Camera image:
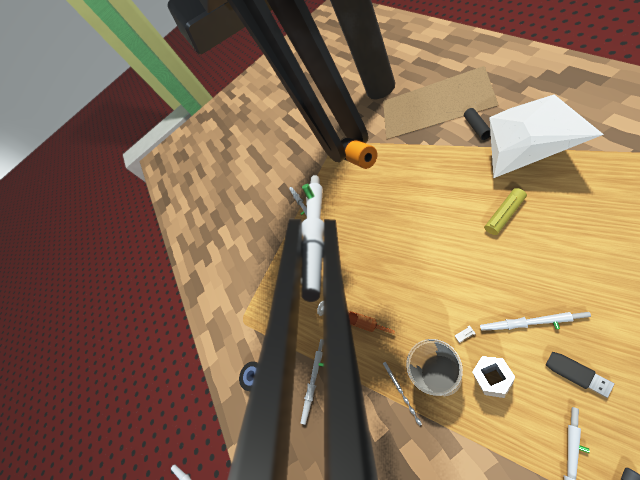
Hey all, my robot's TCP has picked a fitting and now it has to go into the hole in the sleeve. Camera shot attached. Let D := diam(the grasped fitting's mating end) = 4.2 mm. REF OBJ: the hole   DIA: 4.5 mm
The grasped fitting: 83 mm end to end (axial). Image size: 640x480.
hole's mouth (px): (368, 157)
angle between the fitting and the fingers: 0°
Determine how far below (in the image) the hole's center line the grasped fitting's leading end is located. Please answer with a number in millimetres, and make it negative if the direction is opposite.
22
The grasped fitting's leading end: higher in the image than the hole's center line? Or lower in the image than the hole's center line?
lower
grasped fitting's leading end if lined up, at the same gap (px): (369, 157)
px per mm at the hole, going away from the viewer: 1.5
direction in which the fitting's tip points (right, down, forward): [0.00, -0.56, 0.83]
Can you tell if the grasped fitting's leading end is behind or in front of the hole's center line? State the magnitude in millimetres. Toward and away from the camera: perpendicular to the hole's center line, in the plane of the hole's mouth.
in front, 24 mm
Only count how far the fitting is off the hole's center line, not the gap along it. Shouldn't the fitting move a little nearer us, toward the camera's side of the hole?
No
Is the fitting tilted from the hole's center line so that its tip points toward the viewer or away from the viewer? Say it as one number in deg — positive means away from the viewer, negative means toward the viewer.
21
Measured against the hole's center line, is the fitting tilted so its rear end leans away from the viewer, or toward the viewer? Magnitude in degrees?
toward, 21°
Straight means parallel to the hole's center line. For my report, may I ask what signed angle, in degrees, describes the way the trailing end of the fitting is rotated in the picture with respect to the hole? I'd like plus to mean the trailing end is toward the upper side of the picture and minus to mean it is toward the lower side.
-18°
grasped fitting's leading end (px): (315, 179)
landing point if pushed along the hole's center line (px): (314, 178)
